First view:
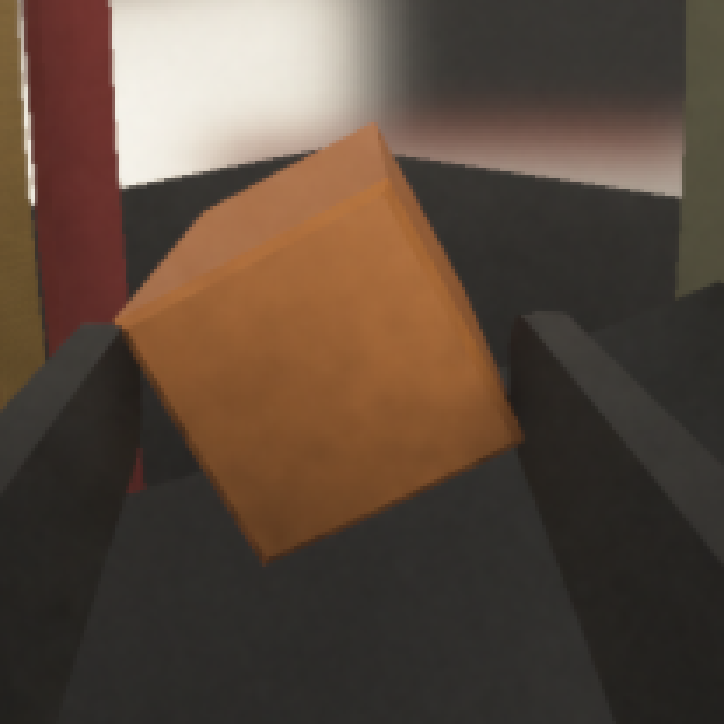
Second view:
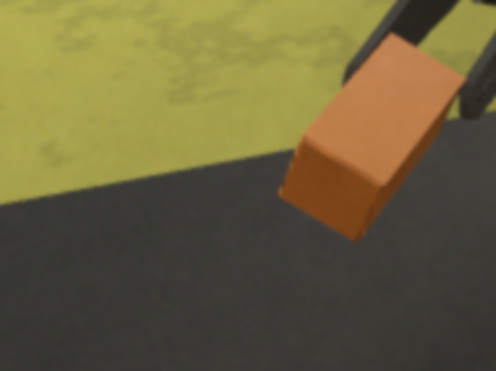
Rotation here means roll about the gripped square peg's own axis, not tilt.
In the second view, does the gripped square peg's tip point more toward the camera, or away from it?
toward

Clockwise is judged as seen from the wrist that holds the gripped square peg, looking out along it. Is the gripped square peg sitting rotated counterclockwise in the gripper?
yes

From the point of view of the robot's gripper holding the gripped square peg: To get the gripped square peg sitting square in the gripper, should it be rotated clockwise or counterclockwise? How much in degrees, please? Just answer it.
clockwise, 27°

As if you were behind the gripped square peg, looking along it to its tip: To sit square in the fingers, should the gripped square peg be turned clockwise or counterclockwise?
clockwise
